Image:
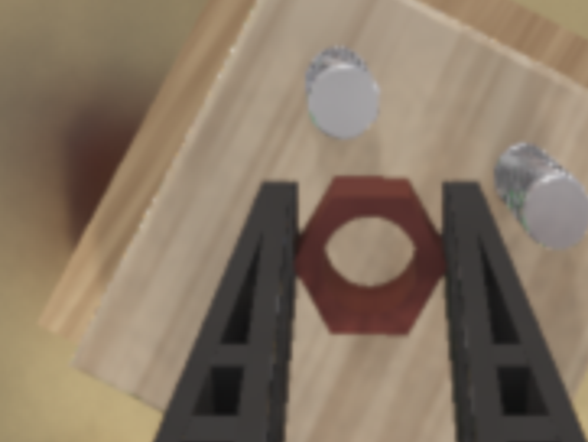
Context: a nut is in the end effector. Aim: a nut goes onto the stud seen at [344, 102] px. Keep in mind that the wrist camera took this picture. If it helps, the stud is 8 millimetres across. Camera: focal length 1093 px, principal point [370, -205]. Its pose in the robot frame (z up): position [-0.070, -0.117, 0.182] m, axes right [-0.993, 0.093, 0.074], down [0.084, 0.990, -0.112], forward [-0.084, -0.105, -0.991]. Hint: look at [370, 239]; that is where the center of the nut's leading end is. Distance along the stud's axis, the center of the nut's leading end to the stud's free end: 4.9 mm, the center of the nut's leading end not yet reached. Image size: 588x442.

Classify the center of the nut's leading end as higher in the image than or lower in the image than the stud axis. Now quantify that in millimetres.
13 mm lower
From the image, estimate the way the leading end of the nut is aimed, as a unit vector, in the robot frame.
[-0.08, -0.06, -0.99]
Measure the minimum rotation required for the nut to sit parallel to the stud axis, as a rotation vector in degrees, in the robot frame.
[3, -5, 0]
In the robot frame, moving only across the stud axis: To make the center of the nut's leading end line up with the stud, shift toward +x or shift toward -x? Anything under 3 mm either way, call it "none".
none
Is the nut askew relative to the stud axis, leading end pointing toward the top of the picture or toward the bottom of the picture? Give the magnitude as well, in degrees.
4 deg up
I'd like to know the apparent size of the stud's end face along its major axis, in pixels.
74
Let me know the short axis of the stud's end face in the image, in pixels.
71
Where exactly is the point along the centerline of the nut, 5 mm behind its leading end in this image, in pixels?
[370, 258]
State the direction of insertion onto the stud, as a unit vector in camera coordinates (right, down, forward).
[-0.07, 0.11, 0.99]
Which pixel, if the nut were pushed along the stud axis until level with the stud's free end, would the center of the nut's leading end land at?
[366, 226]
